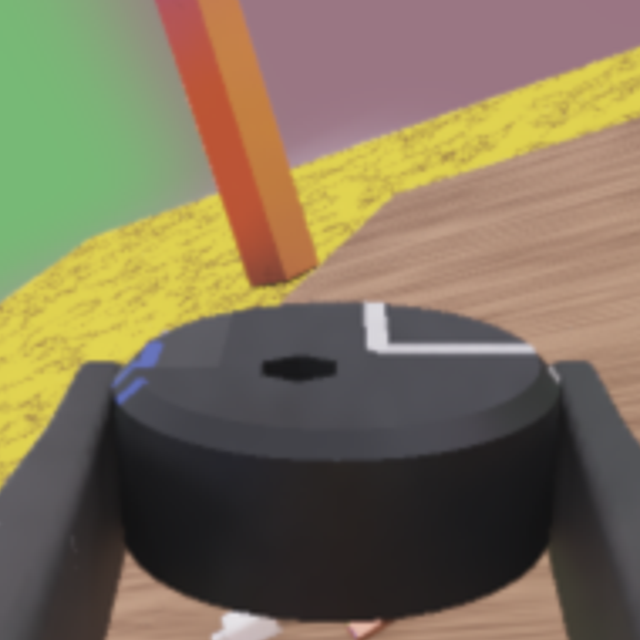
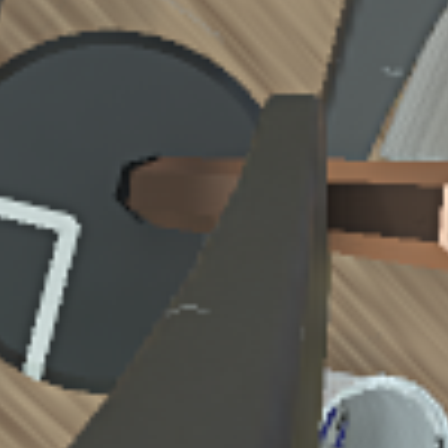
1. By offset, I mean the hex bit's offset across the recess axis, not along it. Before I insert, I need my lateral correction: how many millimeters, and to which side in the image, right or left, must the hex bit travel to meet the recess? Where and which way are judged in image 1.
1.3 mm, right

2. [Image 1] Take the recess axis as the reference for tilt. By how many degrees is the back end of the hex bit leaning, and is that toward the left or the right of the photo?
16°, toward the left.

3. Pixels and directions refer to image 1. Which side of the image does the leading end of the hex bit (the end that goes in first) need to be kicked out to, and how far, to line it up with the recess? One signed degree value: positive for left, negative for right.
16°
